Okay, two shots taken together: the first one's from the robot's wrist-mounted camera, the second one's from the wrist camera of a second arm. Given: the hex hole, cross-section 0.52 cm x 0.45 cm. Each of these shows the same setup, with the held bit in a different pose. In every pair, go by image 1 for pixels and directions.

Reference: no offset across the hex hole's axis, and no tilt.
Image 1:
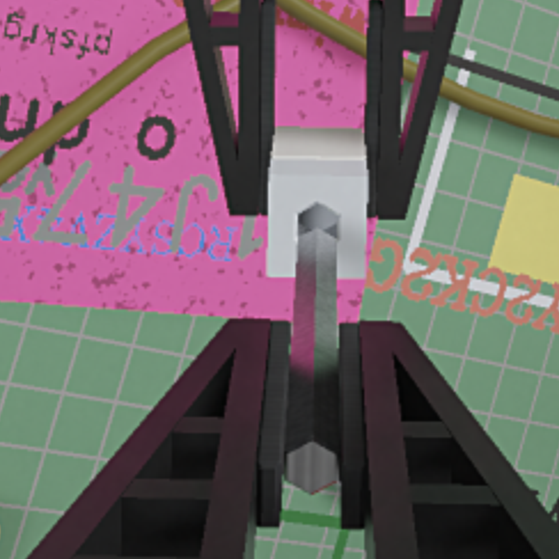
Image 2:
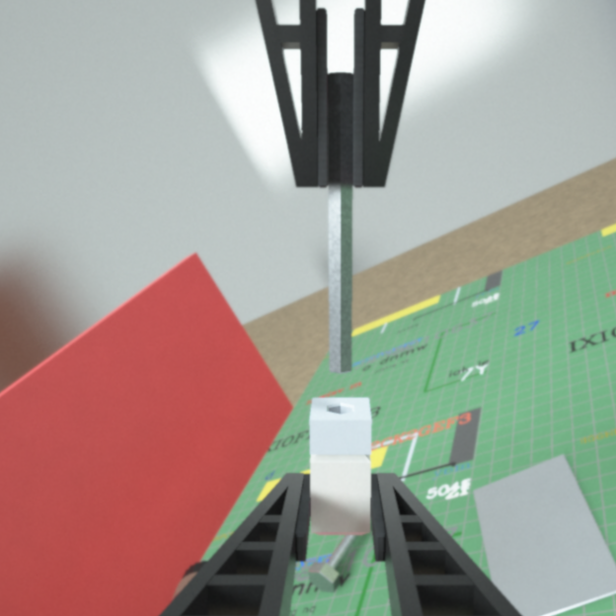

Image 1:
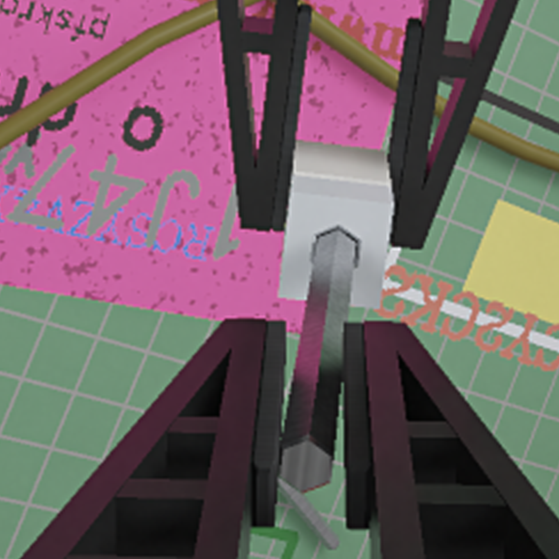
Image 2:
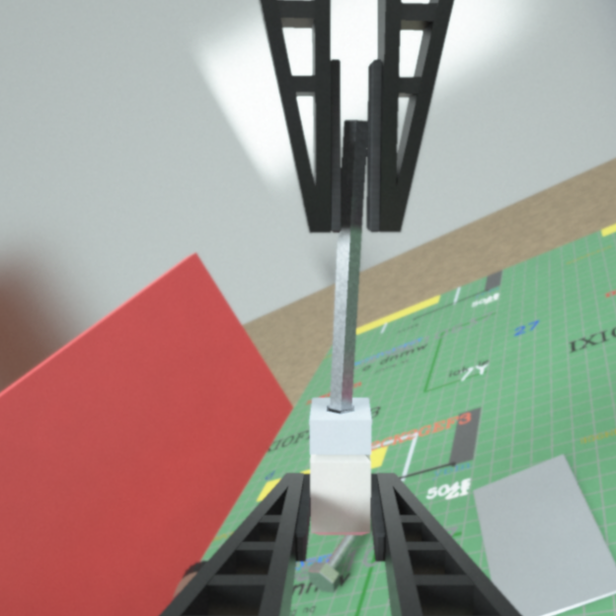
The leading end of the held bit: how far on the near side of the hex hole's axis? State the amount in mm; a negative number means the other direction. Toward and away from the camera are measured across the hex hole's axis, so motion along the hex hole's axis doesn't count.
0.2
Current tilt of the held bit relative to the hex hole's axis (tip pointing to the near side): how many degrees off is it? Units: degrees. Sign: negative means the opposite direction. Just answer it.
-0.4
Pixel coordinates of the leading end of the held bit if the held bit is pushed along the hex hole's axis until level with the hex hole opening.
(335, 249)

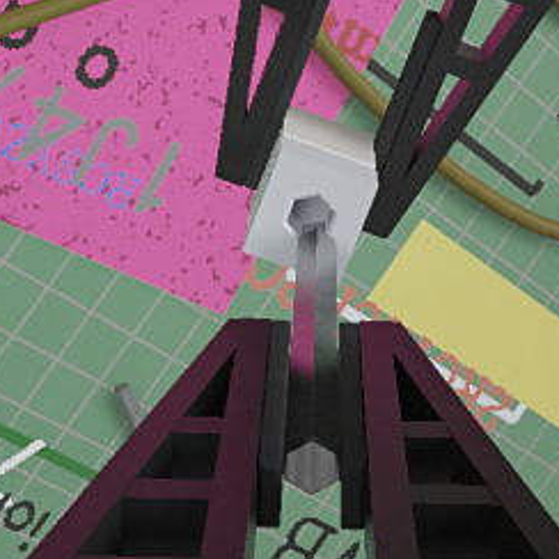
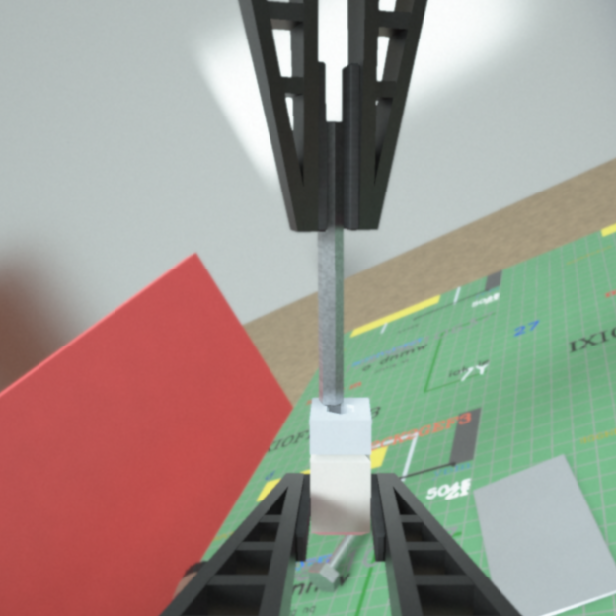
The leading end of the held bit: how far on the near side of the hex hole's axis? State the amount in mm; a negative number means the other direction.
-3.2
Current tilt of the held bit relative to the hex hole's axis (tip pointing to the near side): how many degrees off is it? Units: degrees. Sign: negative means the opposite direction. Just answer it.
0.0
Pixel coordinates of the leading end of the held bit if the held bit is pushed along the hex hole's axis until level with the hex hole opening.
(316, 247)

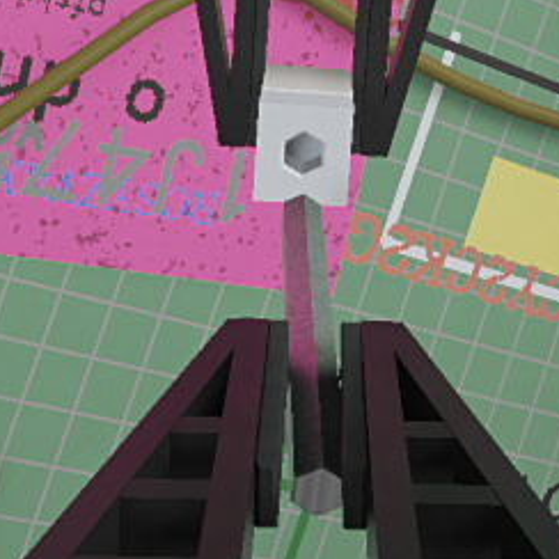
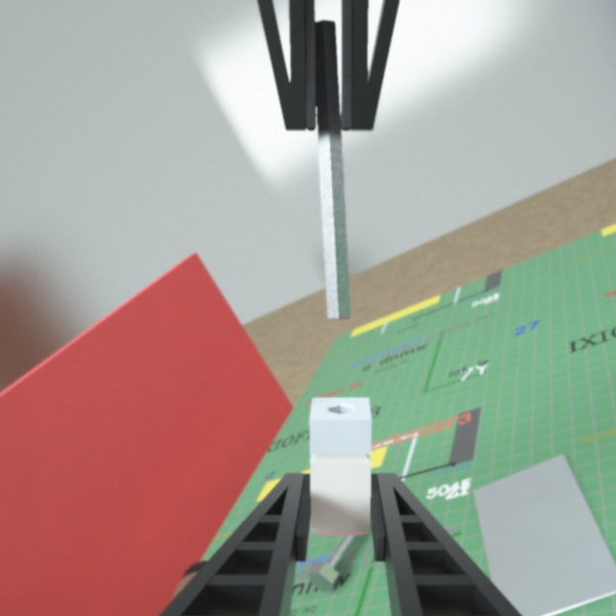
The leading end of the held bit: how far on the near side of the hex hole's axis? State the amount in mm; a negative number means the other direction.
-1.9
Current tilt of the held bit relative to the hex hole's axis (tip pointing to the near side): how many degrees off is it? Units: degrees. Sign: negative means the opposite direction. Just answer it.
6.8
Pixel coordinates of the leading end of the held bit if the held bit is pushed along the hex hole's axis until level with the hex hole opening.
(303, 170)

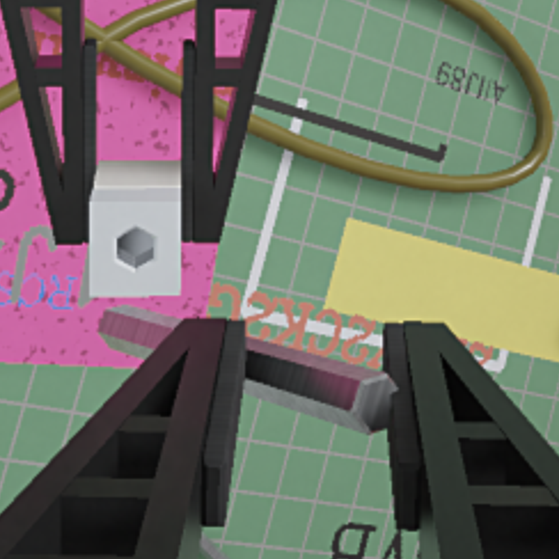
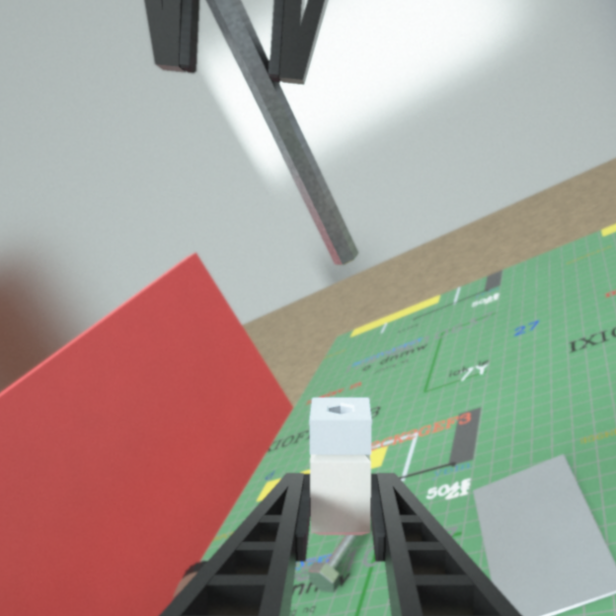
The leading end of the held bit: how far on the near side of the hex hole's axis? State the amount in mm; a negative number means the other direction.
-0.3
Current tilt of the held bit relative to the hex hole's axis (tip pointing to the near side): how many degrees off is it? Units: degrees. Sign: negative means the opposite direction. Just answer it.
-13.6
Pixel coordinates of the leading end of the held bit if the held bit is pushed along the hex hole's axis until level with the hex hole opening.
(125, 250)

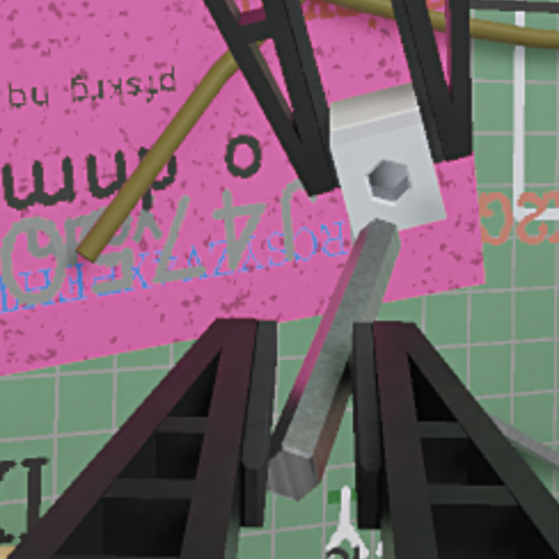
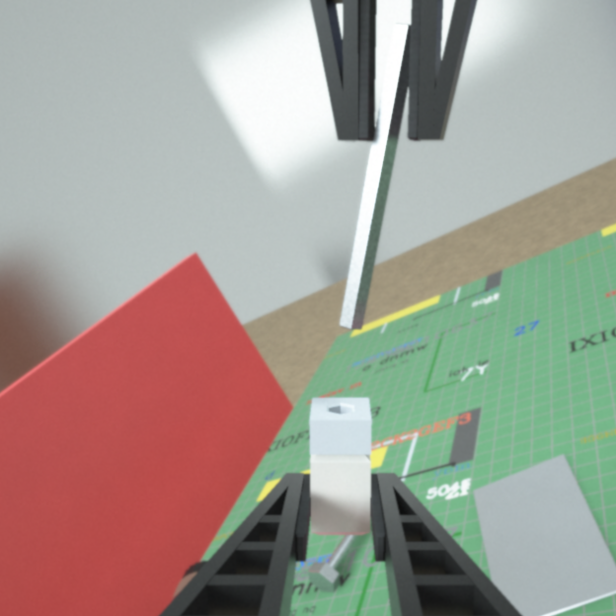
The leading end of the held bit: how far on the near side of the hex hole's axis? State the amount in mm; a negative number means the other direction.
-1.4
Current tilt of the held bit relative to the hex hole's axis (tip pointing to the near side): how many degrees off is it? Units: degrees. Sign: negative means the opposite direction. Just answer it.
1.0
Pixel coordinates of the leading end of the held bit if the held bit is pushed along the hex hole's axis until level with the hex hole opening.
(376, 196)
